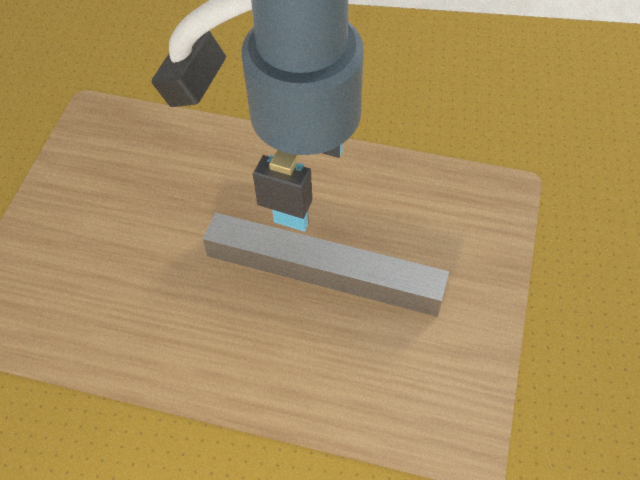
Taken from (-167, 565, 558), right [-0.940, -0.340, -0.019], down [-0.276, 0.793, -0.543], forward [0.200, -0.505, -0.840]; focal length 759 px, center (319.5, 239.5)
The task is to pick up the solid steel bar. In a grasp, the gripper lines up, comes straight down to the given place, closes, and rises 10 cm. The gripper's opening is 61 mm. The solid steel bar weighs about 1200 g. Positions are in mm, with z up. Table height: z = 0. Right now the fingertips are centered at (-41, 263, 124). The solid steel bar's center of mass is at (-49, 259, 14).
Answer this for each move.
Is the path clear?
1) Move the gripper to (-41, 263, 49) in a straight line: Yes
